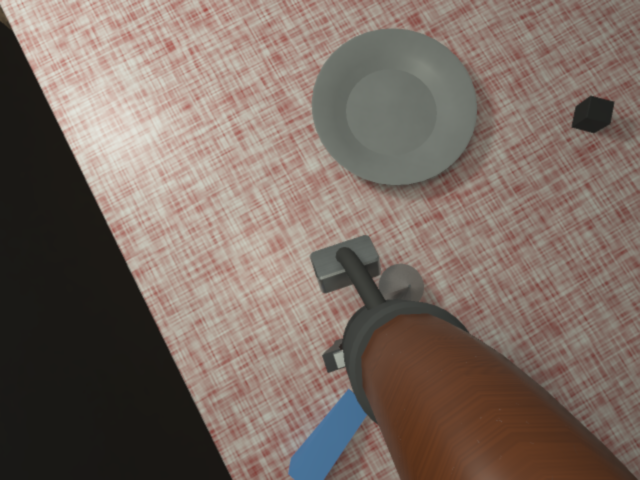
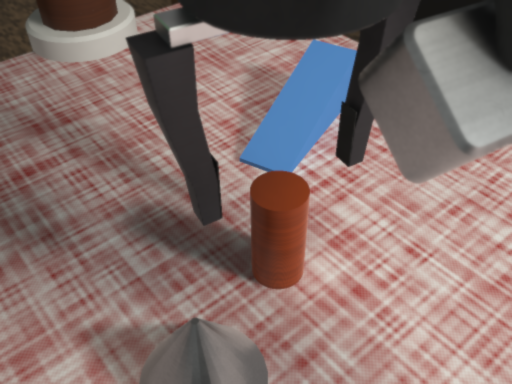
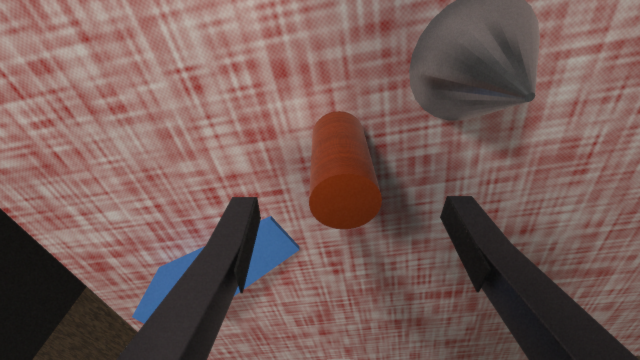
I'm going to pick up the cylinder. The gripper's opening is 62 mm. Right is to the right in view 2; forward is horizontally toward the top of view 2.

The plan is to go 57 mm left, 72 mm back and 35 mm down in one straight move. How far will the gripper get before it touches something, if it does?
About 22 mm
